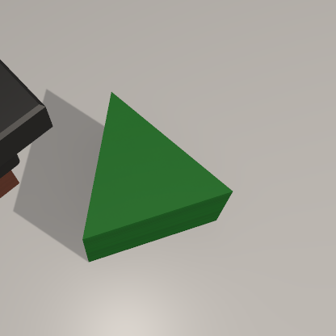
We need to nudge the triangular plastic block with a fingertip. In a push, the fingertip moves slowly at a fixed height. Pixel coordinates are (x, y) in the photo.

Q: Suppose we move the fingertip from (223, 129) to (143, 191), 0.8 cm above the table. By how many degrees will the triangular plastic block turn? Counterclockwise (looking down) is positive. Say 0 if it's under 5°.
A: 0
